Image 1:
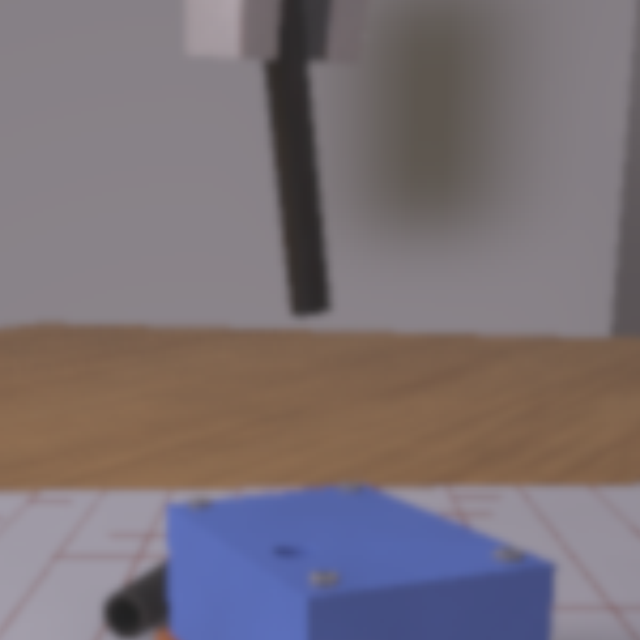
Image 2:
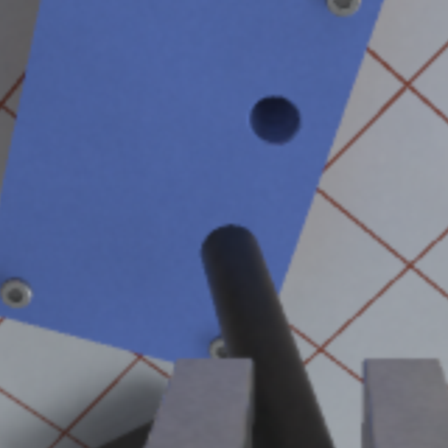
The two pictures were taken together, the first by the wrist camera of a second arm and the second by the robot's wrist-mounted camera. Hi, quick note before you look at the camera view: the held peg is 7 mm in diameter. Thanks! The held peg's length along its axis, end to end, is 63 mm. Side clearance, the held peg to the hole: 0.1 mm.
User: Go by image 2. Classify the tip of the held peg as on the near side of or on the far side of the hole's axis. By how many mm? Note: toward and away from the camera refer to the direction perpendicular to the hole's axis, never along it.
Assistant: Far side, 0.5 mm
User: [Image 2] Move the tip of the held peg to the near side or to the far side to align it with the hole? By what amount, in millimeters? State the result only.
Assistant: Near side, 0.5 mm
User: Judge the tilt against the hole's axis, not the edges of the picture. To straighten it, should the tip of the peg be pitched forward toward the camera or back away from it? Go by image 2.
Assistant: The tip should be pitched forward toward the camera.
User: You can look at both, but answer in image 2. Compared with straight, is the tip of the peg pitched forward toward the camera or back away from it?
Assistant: The tip is pitched back away from the camera.
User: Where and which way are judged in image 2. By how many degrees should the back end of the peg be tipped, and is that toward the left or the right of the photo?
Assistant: 11°, toward the left.
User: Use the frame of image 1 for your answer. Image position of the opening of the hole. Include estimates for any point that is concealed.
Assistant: [294, 550]
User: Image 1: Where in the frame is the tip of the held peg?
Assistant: [310, 310]
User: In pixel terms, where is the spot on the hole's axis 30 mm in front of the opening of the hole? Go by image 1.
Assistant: [294, 376]
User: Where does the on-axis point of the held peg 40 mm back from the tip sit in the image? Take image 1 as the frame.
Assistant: [283, 45]
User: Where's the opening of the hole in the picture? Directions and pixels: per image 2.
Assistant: [274, 120]
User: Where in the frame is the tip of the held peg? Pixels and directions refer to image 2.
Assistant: [230, 252]
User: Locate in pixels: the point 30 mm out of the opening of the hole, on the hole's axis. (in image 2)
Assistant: [265, 212]
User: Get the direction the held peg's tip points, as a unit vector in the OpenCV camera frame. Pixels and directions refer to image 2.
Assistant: [-0.18, -0.46, 0.87]
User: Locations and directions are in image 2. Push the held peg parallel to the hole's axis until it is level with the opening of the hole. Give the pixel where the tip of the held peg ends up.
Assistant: [247, 120]
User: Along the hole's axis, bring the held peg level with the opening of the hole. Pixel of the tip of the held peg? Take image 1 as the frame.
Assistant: [310, 547]
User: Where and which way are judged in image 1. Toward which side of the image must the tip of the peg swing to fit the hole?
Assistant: Left
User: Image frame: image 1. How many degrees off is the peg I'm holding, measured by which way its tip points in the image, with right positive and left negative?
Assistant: 6°
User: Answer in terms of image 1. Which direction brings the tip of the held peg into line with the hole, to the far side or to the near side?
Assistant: Near side
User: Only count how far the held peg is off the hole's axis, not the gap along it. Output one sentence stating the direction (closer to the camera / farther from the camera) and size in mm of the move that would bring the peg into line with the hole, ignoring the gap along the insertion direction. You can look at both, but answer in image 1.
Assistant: Move it 2.5 mm closer to the camera.
